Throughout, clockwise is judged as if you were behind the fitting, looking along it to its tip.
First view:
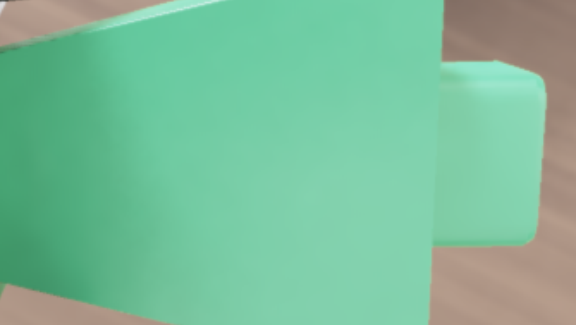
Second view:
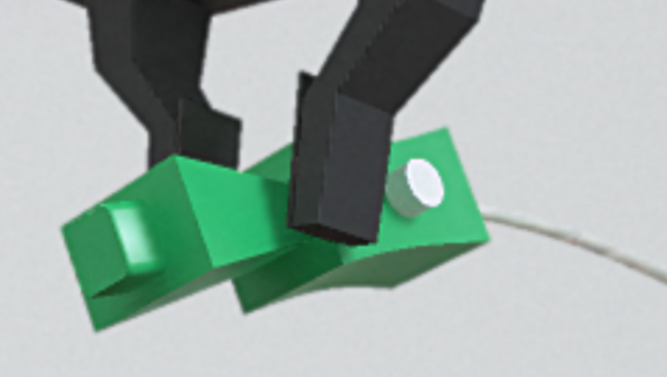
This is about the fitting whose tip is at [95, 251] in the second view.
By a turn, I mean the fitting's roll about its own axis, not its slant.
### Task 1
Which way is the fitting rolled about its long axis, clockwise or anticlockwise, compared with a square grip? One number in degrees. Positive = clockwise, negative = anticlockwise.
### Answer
16
